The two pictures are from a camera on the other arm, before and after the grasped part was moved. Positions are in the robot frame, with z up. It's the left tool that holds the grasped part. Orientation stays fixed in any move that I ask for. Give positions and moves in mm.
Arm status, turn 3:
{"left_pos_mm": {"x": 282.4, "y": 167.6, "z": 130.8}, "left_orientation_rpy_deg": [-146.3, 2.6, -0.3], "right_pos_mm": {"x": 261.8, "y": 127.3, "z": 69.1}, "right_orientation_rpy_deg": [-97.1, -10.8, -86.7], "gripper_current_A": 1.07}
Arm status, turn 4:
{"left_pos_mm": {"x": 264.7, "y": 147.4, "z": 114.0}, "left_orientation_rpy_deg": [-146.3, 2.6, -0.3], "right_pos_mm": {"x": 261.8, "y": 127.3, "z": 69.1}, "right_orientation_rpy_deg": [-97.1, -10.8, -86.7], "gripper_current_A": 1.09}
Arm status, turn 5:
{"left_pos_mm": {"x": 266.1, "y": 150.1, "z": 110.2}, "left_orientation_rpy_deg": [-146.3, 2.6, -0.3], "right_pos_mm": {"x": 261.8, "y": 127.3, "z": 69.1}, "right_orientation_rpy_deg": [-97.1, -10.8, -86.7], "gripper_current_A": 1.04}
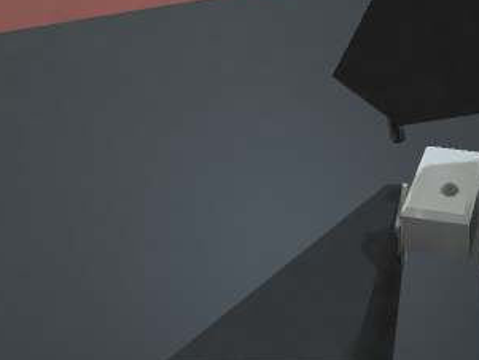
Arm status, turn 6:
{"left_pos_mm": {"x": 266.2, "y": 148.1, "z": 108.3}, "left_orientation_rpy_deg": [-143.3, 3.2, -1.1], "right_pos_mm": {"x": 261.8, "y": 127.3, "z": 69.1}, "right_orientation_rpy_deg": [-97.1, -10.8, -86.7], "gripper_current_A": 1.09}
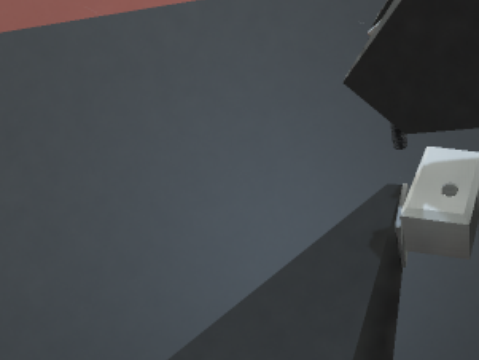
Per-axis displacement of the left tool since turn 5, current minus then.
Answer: {"x": 0.1, "y": -2.0, "z": -1.9}

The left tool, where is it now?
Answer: {"x": 266.2, "y": 148.1, "z": 108.3}

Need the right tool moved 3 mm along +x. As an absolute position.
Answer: {"x": 264.8, "y": 127.3, "z": 69.1}
